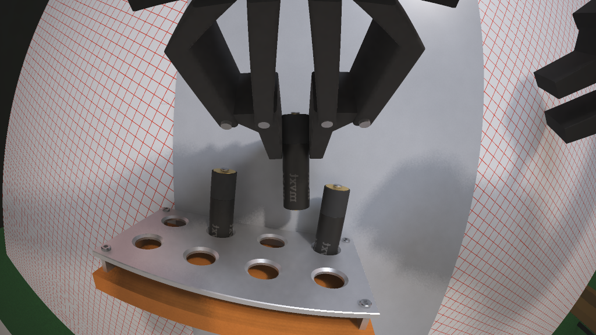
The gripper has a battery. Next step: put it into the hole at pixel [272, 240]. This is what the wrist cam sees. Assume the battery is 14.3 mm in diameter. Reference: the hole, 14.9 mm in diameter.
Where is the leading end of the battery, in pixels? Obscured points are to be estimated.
(296, 206)

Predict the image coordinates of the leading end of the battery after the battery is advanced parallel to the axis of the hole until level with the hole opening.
(291, 243)

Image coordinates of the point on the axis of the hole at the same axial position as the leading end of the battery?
(276, 203)

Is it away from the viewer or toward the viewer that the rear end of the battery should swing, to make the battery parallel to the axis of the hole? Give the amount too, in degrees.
1 deg toward

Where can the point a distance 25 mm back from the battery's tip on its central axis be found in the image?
(295, 161)

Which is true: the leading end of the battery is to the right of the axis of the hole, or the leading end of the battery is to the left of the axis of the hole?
right

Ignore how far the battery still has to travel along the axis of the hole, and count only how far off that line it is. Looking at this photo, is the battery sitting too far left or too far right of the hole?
It's sitting too far right.

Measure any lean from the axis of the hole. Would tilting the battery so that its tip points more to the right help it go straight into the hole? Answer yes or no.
no

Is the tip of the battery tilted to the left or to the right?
The tip is tilted to the right.

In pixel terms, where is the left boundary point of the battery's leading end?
(283, 206)
